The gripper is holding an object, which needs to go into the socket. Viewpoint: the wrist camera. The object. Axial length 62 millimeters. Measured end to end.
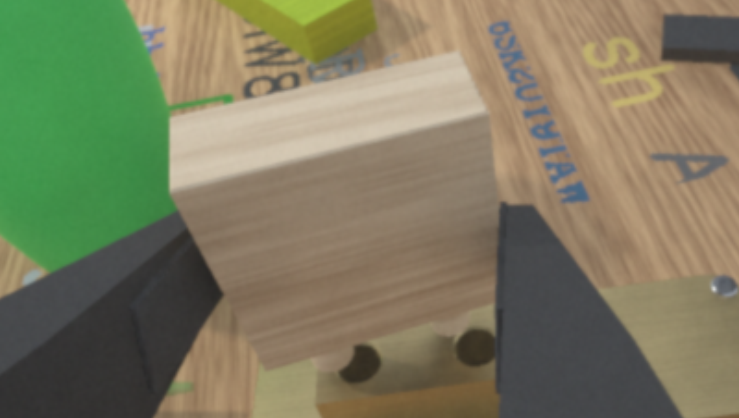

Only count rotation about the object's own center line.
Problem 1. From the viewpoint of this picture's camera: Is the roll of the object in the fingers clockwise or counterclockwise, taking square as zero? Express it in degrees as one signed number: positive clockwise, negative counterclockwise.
-18
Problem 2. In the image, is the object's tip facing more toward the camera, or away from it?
away
